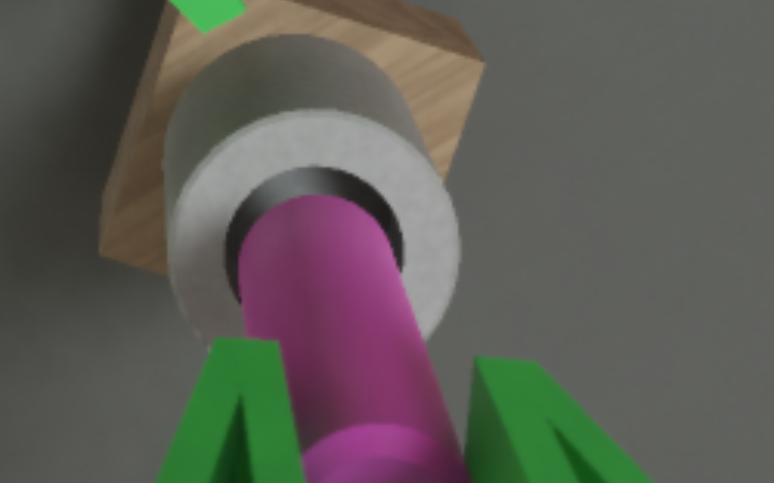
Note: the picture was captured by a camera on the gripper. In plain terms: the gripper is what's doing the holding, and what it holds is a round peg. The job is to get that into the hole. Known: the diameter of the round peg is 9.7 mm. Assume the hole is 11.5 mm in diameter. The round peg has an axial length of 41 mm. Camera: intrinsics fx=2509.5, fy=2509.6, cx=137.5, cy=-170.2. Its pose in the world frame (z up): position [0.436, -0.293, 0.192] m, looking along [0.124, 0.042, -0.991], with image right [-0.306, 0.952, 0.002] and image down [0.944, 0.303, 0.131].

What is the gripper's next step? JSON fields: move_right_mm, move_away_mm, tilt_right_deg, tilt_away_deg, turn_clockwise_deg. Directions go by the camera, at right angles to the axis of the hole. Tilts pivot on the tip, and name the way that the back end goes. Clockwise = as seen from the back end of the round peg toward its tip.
{"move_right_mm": 0.1, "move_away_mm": -0.2, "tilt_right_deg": 0, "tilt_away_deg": 0, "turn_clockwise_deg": 0}
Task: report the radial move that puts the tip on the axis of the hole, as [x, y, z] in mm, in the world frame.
[-0.2, 0.0, 0.0]
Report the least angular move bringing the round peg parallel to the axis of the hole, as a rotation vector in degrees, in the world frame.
[0, 0, 0]
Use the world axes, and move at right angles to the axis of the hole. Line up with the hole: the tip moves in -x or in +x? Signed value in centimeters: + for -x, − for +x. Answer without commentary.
0.0
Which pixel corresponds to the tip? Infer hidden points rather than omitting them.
[314, 264]
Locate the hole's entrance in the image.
[314, 253]
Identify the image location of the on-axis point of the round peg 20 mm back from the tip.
[341, 375]
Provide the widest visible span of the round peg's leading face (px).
118
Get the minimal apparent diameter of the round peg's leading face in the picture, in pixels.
114
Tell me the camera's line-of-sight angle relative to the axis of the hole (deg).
18
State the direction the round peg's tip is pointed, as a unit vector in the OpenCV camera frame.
[0.00, -0.13, 0.99]
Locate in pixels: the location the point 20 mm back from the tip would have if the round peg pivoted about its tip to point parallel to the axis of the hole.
[340, 375]
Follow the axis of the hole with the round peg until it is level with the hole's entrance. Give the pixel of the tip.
[312, 257]
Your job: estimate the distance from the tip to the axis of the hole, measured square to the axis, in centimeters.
0.0
